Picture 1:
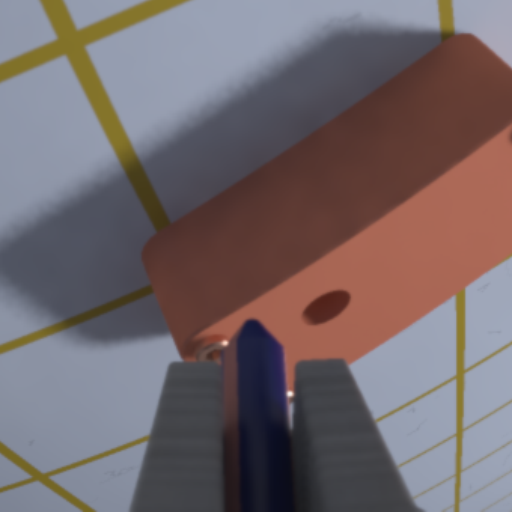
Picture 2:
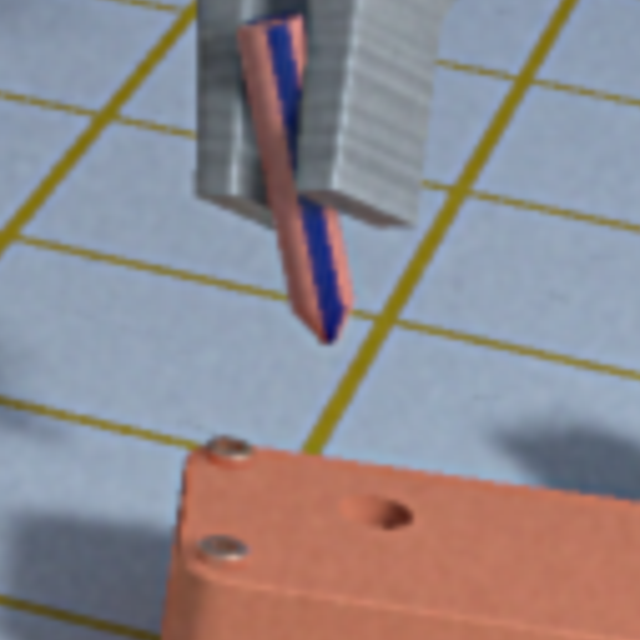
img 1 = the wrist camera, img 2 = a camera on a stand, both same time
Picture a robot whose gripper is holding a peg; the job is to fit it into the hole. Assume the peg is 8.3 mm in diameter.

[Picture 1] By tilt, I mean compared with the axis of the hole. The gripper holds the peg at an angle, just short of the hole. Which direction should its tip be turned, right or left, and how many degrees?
Left, 19 degrees
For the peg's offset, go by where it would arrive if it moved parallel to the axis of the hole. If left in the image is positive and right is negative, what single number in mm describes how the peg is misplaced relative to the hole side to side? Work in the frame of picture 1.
+10.7 mm
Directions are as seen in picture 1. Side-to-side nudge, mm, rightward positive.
10.7 mm
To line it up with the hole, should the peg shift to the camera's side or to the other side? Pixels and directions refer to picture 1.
the other side
